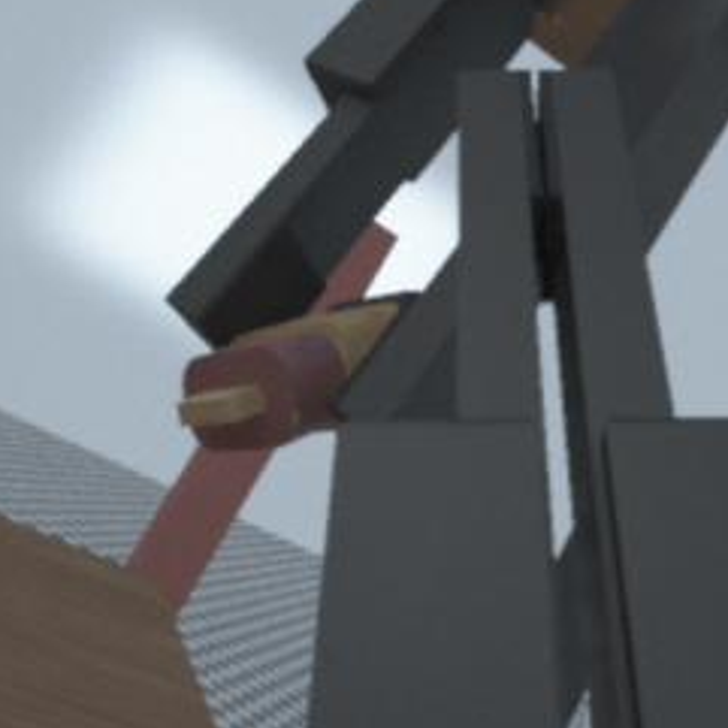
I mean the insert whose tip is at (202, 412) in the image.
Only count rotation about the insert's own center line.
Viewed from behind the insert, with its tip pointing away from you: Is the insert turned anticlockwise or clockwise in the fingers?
Clockwise
